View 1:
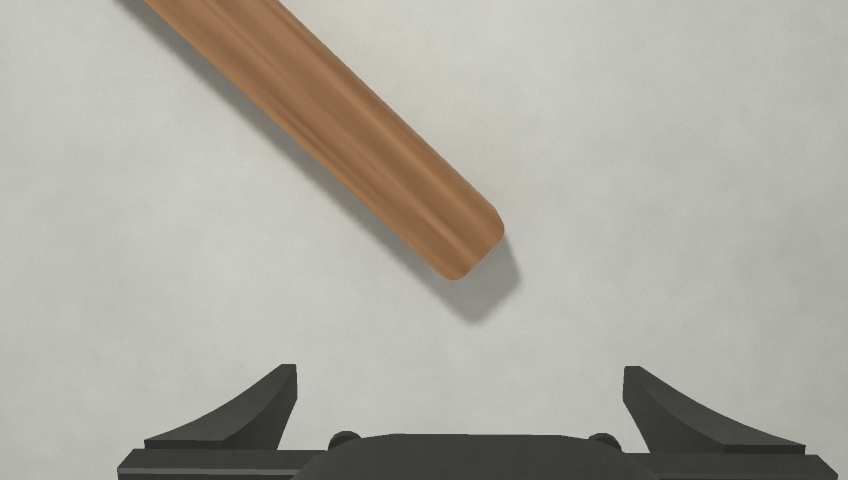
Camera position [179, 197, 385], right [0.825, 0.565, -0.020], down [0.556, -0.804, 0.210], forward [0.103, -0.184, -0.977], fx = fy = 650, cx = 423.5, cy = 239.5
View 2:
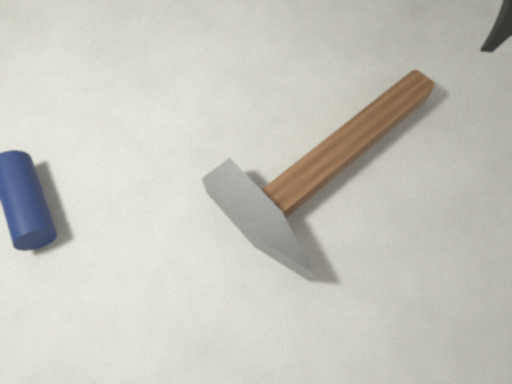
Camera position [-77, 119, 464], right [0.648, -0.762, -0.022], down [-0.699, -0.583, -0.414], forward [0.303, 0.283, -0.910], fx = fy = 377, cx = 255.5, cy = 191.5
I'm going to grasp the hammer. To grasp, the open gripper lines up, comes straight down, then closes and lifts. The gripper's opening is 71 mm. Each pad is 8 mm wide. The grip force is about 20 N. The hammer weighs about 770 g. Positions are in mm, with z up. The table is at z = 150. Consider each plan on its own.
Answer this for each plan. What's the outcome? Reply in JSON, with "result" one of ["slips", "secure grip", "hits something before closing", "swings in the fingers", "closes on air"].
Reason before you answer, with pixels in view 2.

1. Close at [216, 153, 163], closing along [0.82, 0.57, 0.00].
Open fingertips: [431, 120] and [425, 63]
Their height above the table: 13 mm
Way in: clear.
The fingers overlap it by 10 mm from their tips.
They meet a corner or a slope.
That's too steep for friction to hold.
Answer: {"result": "slips"}

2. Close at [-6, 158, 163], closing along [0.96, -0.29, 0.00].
Open fingertips: [246, 280] and [319, 234]
Their height above the table: 13 mm
Way in: clear.
The fingers overlap it by 18 mm from their tips.
Width at the pads: 18 mm
Once gripped, the pads press on it about 15° from head-on.
Weight: about 770 g
Center of mass: [263, 205], 46 mm horizontally from the middle of where it's gripped
That's more twist than the pads can resist.
Answer: {"result": "swings in the fingers"}
